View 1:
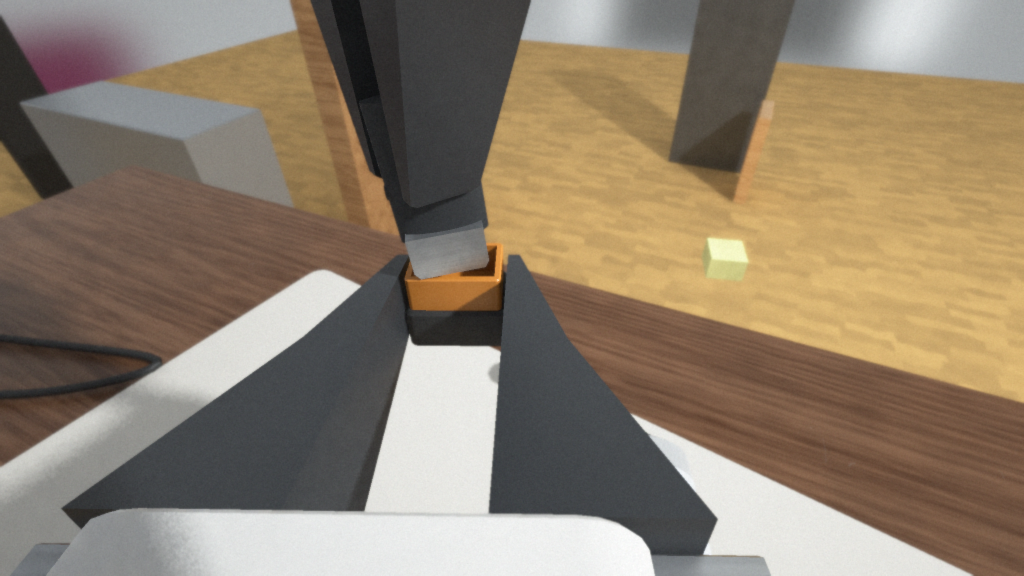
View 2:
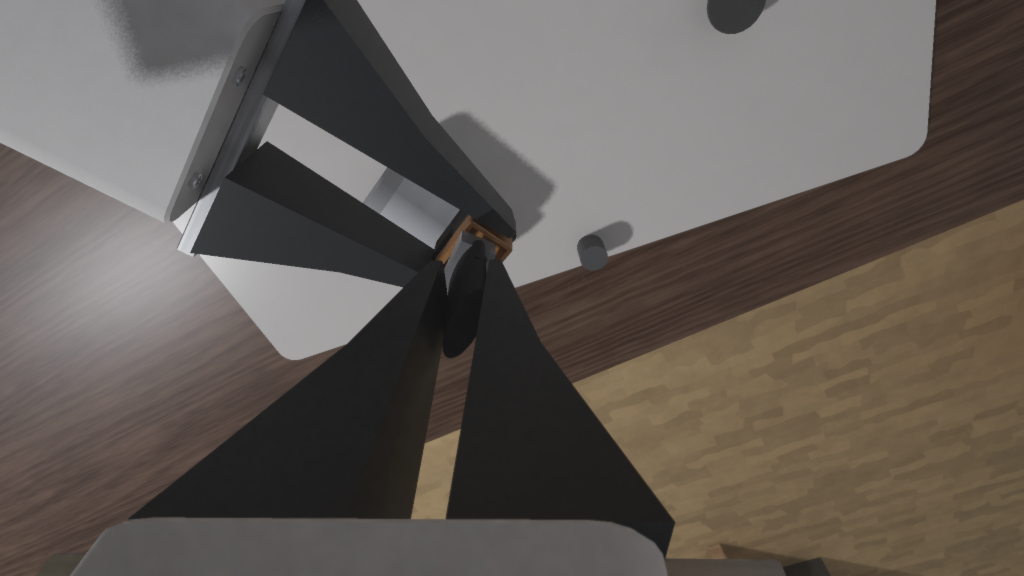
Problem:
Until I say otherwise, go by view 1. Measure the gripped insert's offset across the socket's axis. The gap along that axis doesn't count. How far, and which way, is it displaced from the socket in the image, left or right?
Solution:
1 mm left
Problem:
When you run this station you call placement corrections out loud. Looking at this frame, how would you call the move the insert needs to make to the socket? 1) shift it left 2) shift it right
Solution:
2
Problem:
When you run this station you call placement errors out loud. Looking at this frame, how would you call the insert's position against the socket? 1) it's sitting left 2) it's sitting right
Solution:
1
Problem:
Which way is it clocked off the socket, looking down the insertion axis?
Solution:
Counterclockwise
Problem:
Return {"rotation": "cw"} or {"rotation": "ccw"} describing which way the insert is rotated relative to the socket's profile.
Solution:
{"rotation": "ccw"}
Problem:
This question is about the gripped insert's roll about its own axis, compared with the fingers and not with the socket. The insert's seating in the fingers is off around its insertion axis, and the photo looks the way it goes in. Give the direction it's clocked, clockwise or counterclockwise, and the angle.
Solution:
clockwise, 28°
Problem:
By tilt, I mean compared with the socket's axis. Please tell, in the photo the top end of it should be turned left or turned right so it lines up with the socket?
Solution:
right
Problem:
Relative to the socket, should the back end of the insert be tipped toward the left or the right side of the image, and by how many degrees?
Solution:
Toward the right side, 6 degrees
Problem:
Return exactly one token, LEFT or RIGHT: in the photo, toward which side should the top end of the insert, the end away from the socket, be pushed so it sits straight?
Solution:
RIGHT
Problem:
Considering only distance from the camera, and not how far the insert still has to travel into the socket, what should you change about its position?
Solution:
Move it farther from the camera
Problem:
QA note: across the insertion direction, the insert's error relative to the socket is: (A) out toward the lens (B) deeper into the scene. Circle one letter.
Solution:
A
